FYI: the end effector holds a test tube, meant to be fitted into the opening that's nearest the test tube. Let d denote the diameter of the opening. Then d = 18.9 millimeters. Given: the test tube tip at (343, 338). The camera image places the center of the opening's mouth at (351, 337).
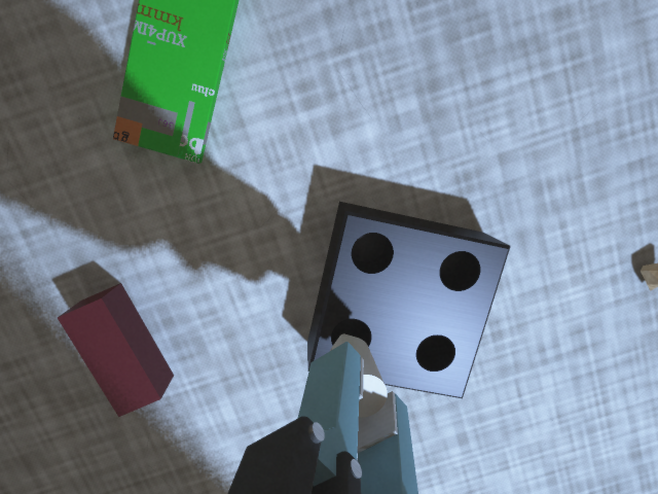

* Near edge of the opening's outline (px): (347, 319)
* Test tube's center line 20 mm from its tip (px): (351, 360)
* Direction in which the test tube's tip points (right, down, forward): [-0.12, -0.26, 0.96]
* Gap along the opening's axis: 2.7 mm
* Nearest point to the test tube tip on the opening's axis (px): (352, 340)
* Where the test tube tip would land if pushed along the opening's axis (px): (343, 335)
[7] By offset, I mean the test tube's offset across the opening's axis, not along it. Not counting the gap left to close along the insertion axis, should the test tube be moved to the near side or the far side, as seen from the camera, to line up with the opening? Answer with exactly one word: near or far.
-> far
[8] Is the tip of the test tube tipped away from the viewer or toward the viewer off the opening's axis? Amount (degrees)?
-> Toward, 3°
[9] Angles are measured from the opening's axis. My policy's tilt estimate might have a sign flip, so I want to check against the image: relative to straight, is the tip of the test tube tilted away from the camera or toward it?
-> The tip is tilted toward the camera.
